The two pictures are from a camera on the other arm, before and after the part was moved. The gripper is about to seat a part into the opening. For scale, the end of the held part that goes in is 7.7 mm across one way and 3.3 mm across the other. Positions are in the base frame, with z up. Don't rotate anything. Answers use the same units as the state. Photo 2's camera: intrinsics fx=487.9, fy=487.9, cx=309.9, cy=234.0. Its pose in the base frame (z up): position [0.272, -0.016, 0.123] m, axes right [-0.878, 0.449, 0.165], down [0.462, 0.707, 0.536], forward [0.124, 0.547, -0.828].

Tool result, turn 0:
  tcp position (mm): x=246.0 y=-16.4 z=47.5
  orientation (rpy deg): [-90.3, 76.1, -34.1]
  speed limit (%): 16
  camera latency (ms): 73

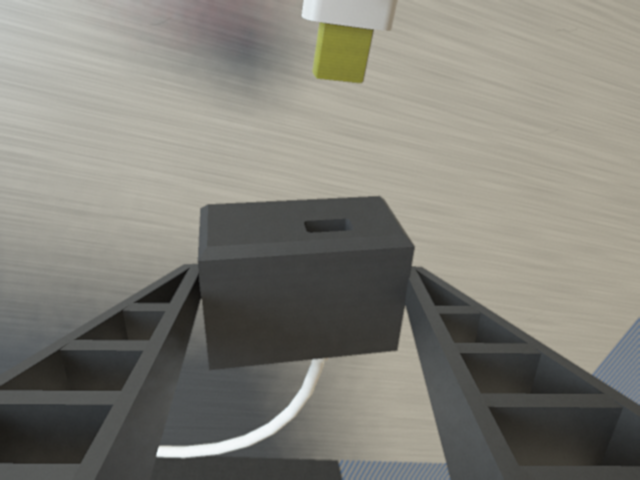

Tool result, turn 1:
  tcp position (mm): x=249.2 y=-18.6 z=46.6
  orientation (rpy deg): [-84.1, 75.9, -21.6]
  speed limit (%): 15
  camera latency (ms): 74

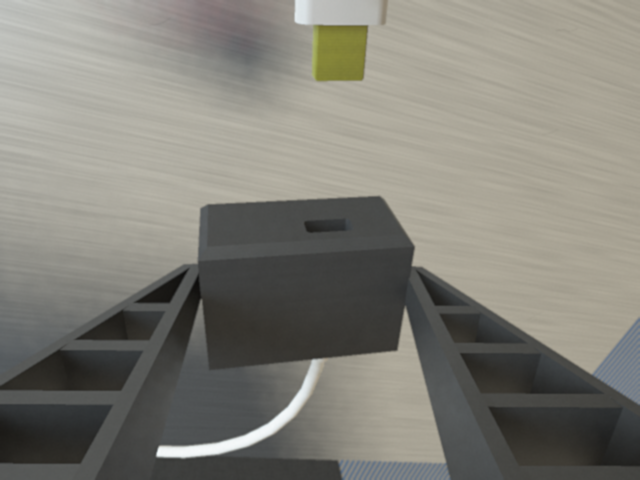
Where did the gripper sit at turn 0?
x=246.0 y=-16.4 z=47.5

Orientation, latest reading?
[-84.1, 75.9, -21.6]

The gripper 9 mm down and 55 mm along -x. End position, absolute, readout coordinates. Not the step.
x=194.2 y=-18.6 z=37.6

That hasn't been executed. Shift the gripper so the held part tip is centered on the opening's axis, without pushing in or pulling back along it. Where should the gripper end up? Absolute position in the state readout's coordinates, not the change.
x=249.3 y=-18.6 z=46.6
